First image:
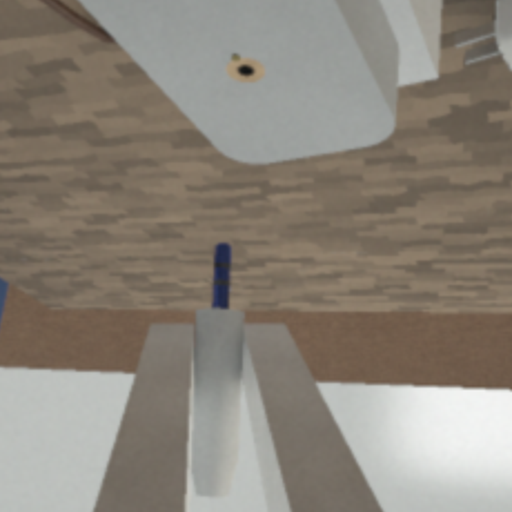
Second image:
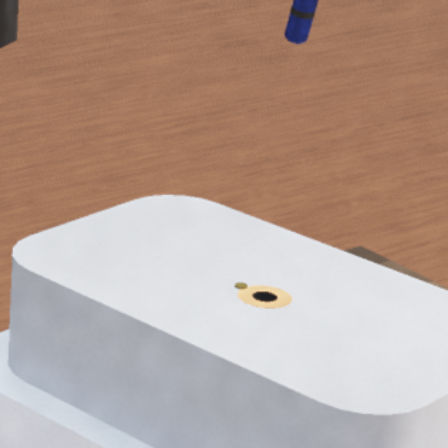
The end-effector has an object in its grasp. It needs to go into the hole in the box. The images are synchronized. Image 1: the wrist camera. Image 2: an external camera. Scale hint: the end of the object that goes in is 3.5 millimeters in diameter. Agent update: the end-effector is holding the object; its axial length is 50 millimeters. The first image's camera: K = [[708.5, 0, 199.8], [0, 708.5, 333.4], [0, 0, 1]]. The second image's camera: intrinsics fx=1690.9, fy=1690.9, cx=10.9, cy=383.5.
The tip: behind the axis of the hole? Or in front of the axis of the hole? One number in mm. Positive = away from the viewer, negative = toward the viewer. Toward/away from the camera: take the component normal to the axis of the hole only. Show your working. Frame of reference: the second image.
The second image: tip at (294, 40), hole at (264, 296)
The first image: tip at (223, 243), hole at (245, 70)
Let g be the gap along the axis, d the offset away from the second image's camera, and s the offset to the right in the second image
s ≈ 0.0 mm
In the second image it looks 37.9 mm out along the axis: 0.91 g + 0.41 d = 37.9
In the first image it looks 33.4 mm out along the axis: 0.81 g - 0.55 d + 0.23 s = 33.4
Solving: g = 41.5 mm, d = 0.4 mm
Answer: 0.4
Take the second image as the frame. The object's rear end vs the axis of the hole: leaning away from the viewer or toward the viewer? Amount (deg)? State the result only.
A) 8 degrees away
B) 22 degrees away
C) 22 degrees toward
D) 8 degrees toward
D
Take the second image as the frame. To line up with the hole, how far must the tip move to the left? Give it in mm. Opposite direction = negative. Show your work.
Tip at (294, 40), hole at (264, 296)
Gap along the axis ≈ 41.5 mm
Pushed straight in, it lands at (264, 296)
Its miss has a component of 0.1 px to the left
Scale that way ≈ 6.38 px/mm
Offset = 0.1 / 6.38 = 0.0 mm
Answer: 0.0
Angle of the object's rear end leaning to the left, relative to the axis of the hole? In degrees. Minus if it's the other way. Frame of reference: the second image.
-8
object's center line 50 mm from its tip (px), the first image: (212, 493)
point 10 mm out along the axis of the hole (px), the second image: (271, 238)
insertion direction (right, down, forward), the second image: [-0.04, 0.88, 0.47]
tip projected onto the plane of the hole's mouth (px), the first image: (245, 70)
